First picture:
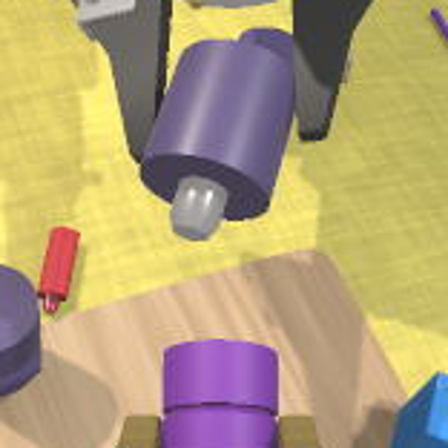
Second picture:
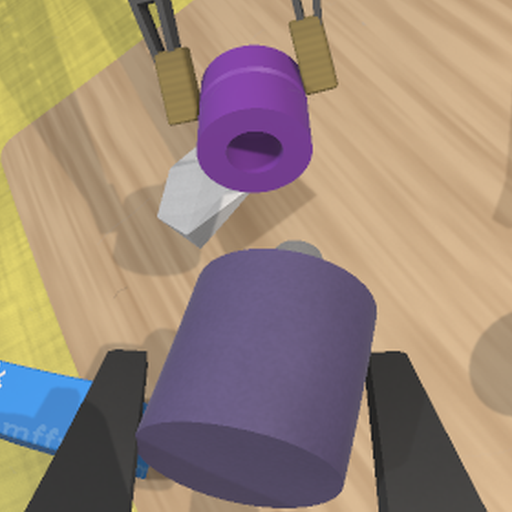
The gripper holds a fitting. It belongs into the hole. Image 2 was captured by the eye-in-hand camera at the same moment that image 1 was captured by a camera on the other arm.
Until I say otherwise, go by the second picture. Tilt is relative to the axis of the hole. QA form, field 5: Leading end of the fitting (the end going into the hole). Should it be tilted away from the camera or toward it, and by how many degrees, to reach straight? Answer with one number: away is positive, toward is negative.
2°

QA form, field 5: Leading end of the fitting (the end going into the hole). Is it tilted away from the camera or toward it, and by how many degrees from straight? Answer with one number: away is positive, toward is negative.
-2°

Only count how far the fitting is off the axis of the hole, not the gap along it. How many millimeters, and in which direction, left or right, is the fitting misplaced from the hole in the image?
7.4 mm, right

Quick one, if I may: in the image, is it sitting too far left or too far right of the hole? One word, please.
right

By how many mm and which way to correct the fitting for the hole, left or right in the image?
7.4 mm left

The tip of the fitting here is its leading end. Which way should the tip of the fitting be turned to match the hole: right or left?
Left

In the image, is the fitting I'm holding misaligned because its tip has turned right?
Yes

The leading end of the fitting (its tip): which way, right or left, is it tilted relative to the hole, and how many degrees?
Right, 14°
